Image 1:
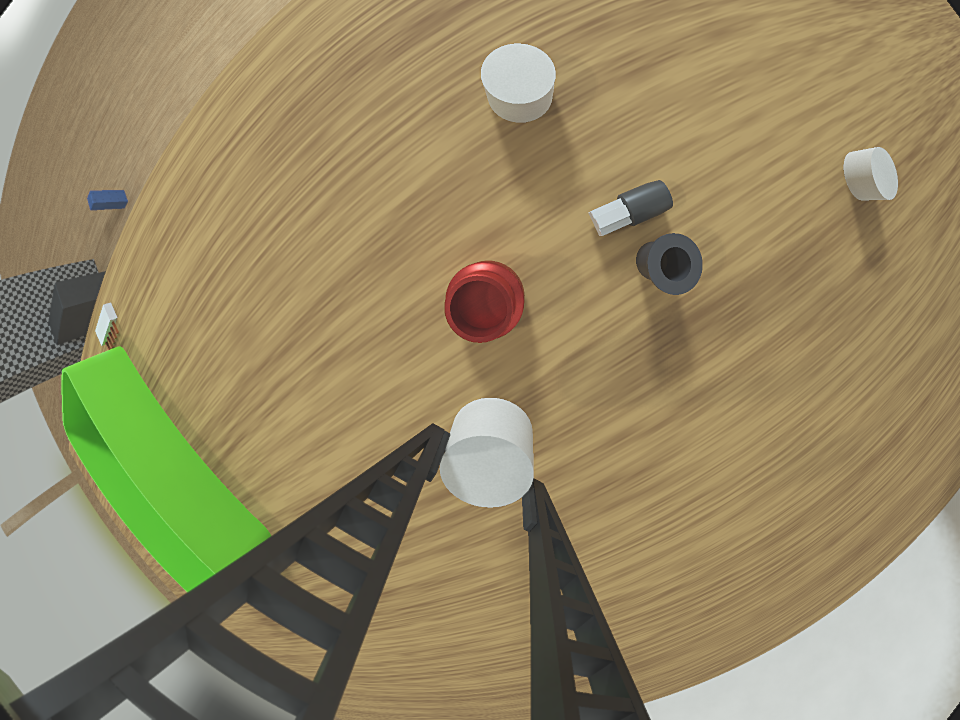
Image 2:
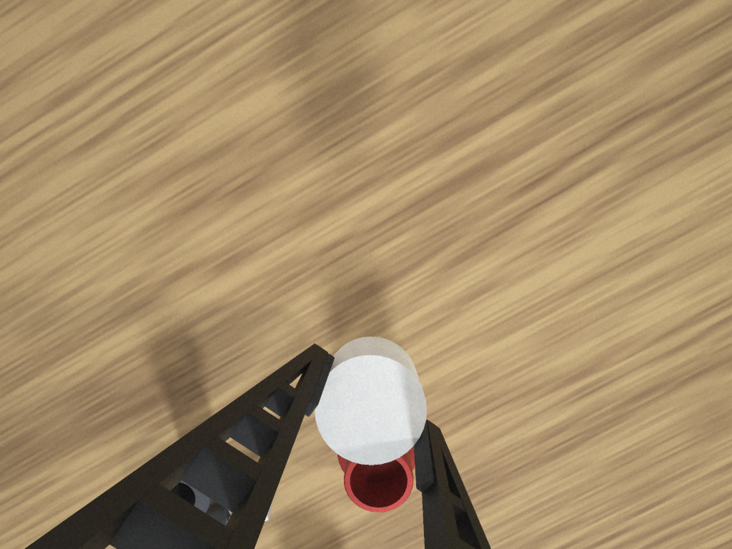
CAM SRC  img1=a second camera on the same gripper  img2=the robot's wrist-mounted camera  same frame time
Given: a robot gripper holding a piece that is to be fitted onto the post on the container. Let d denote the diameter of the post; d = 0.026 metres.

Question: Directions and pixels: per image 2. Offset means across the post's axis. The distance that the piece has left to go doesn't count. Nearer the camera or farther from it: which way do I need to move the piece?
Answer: Farther from it.

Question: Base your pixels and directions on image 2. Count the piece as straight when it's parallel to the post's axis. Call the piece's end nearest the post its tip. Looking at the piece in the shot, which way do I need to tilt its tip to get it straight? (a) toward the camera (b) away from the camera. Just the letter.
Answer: a

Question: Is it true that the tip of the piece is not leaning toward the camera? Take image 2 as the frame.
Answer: Yes

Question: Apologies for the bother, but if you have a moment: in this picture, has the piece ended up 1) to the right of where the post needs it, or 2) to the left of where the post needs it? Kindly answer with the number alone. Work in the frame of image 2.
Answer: 2

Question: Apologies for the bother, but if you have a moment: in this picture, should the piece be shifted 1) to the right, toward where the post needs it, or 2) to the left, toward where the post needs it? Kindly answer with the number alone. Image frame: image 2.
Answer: 1
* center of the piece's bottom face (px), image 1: [492, 432]
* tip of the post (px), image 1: [478, 309]
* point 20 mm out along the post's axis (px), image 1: [469, 319]
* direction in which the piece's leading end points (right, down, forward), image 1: [0.11, -0.38, 0.92]
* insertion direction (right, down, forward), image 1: [0.13, -0.30, 0.95]
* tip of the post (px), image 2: [378, 481]
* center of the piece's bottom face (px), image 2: [371, 381]
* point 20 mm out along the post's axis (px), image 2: [380, 520]
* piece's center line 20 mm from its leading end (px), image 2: [370, 404]
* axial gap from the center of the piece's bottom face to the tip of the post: 13 mm
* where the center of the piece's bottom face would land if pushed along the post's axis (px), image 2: [371, 367]
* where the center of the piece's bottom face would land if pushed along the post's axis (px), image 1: [495, 416]

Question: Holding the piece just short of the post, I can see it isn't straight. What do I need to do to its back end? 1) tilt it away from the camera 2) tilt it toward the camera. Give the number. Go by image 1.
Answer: 2

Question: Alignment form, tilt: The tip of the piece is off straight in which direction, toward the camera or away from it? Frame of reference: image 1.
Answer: The tip is off straight by 4.1° toward the camera.
